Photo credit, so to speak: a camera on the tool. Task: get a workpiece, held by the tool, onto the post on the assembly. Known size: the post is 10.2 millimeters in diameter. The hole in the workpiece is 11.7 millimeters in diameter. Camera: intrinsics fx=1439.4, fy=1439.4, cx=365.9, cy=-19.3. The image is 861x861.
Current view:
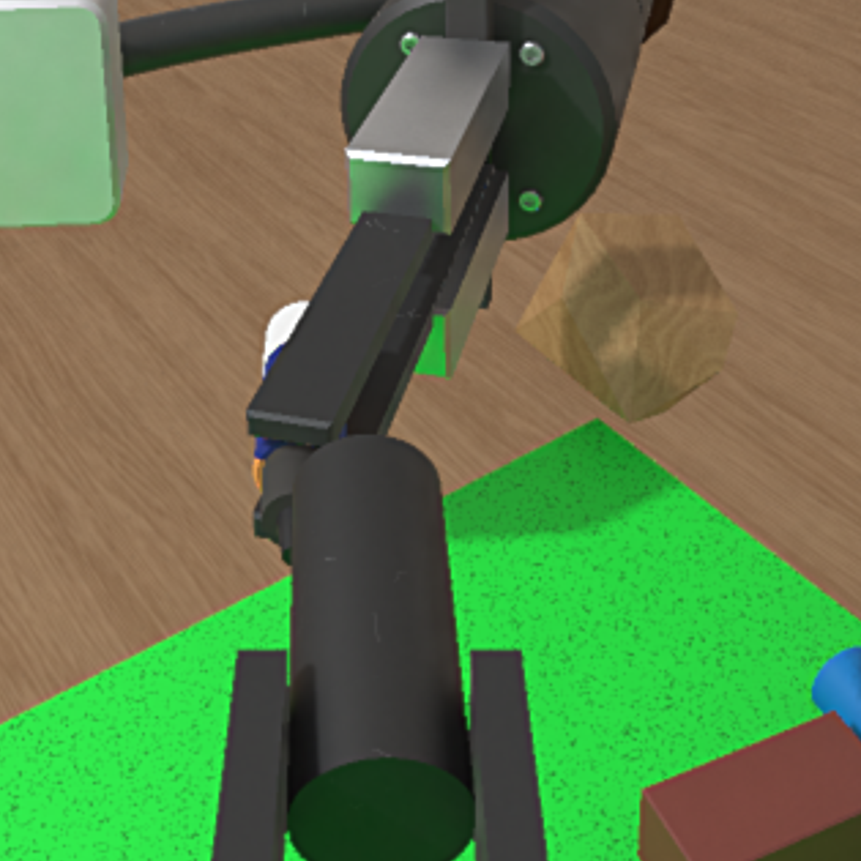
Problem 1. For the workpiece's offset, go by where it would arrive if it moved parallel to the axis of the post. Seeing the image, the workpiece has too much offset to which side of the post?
The right

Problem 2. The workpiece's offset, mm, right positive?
8 mm

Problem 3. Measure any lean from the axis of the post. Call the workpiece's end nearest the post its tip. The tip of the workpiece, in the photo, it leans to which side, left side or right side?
left

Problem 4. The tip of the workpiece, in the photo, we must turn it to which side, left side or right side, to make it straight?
right

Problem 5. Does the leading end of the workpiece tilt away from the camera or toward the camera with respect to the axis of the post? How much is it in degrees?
5° toward

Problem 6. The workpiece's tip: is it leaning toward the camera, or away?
toward

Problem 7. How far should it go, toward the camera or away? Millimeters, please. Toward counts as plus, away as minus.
-34 mm

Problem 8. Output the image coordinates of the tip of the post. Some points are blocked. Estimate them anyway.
[293, 556]

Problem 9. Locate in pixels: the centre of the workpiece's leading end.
[366, 489]

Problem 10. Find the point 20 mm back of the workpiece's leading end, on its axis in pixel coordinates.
[374, 653]

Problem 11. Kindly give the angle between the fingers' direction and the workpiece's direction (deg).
7

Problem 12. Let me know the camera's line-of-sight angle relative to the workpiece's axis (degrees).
44

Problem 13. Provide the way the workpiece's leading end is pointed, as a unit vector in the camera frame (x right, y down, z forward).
[-0.03, -0.42, 0.91]

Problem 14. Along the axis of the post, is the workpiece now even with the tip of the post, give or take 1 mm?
no

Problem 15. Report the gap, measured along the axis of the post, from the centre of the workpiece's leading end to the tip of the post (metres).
0.029

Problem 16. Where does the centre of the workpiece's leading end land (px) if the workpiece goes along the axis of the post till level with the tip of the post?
[366, 333]
